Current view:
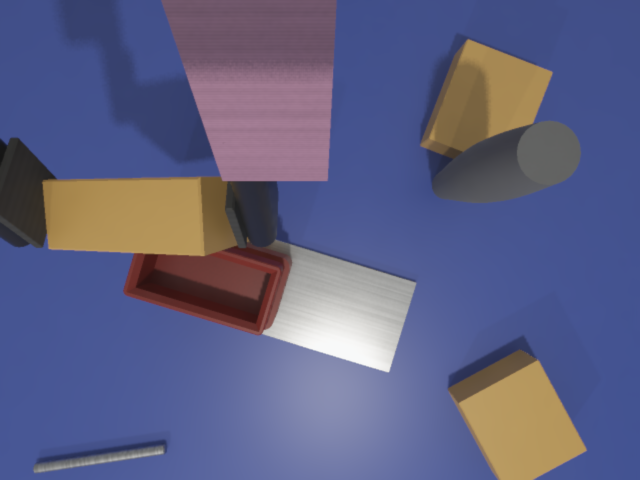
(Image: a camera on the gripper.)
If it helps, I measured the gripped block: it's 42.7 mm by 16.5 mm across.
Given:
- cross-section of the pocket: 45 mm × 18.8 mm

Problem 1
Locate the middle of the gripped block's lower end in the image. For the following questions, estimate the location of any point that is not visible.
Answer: x=206, y=204
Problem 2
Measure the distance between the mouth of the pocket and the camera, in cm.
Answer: 16.7 cm
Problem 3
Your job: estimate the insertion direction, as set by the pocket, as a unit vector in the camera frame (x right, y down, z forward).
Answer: [0.00, -0.02, 1.00]
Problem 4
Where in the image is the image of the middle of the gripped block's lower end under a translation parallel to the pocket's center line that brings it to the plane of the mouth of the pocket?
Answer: x=222, y=207
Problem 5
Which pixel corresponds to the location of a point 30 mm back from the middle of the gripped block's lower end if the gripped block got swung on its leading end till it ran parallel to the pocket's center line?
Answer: x=176, y=198
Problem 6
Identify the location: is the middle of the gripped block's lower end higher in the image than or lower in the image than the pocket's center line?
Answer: Higher
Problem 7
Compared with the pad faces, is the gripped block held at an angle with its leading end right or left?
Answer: Right
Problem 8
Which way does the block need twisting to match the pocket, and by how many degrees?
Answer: Clockwise, 17°
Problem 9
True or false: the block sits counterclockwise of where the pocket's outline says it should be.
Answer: True.
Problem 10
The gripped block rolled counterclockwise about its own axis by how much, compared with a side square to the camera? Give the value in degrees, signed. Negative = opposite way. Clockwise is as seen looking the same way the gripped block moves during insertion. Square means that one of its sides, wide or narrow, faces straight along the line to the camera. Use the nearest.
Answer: -7
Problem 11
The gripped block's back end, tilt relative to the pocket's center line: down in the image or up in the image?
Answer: Down
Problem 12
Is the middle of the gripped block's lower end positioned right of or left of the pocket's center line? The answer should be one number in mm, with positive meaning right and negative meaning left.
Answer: 7.5
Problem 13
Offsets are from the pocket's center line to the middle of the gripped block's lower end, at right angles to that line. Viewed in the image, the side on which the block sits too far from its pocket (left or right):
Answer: Right
